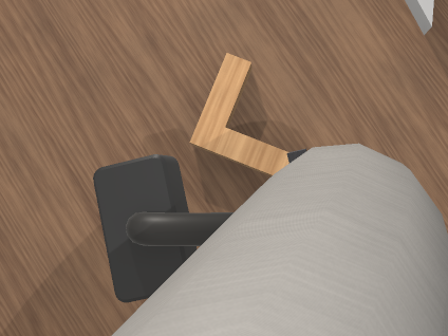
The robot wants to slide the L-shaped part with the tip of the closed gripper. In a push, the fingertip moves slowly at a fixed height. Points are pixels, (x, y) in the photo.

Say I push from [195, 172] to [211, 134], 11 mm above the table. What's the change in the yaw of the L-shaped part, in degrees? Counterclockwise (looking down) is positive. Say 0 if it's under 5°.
-20

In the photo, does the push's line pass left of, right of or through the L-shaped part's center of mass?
Left of it

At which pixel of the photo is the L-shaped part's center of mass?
[239, 129]

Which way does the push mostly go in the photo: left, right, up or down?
up
